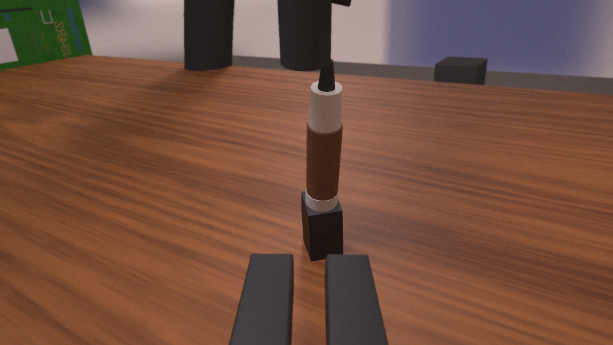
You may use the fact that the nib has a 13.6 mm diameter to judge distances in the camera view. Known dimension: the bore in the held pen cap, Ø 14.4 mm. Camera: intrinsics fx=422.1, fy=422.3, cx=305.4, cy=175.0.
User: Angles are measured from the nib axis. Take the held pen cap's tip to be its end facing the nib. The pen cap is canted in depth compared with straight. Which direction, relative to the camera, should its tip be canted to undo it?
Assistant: Away from the camera
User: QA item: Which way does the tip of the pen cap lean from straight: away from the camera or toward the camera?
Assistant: The tip leans 7° toward the camera.
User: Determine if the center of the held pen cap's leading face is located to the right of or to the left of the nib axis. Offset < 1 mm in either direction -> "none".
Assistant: Left
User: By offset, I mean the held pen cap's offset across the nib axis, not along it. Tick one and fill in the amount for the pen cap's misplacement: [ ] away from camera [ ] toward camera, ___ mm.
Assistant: Toward camera, 8.3 mm
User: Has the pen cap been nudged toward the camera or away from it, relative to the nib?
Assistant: Toward it
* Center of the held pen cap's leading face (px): (305, 63)
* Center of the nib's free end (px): (327, 60)
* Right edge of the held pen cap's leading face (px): (330, 62)
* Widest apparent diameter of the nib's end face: 11 px
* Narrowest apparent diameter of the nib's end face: 5 px
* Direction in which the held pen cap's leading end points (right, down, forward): [0.02, 0.84, 0.55]
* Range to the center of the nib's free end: 16.1 cm
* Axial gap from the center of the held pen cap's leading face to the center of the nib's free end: 2.9 mm
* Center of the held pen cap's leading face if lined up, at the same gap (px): (328, 53)
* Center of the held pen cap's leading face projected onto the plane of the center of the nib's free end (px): (305, 70)
